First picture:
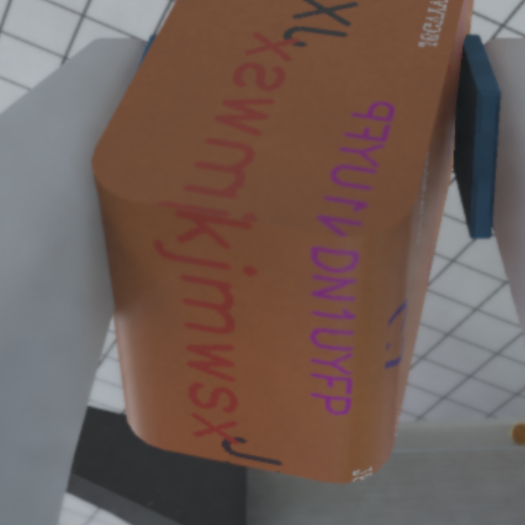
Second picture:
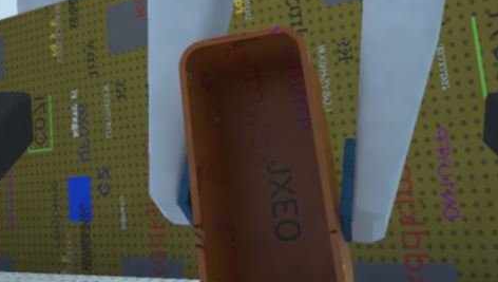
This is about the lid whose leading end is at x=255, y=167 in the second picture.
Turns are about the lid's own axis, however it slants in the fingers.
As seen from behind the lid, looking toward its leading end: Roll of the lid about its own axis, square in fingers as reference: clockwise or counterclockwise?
clockwise
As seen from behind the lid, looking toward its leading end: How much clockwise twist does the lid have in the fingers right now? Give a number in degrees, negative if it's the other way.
+13
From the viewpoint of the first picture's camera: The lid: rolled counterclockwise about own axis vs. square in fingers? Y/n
no
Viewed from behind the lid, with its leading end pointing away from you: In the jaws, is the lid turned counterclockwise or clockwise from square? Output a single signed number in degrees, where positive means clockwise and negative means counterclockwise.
+13
